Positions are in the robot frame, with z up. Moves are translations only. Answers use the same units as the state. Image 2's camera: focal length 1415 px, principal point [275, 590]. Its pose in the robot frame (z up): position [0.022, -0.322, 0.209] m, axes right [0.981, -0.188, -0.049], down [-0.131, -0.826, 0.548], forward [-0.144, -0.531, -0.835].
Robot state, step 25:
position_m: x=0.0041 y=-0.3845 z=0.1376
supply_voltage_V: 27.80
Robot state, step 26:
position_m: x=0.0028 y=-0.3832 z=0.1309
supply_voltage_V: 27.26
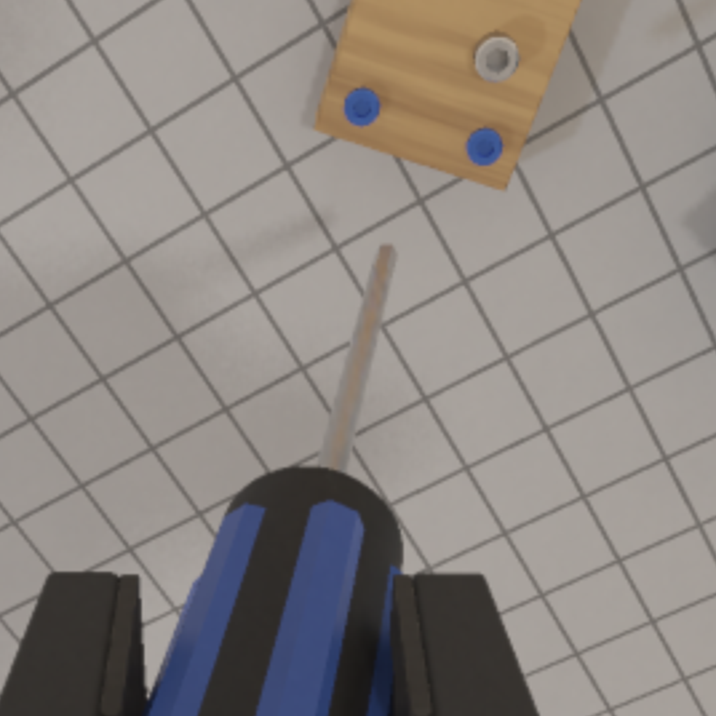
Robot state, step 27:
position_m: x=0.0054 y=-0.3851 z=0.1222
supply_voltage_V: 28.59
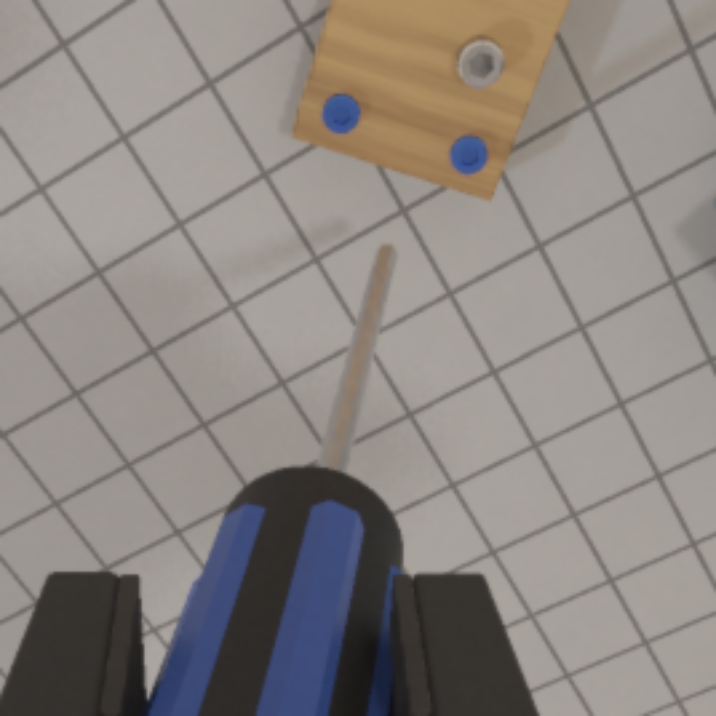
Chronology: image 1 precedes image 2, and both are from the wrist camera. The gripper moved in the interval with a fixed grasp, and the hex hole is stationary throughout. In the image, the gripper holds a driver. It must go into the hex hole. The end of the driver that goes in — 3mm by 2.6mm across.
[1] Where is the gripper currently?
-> x=0.0054 y=-0.3851 z=0.1222
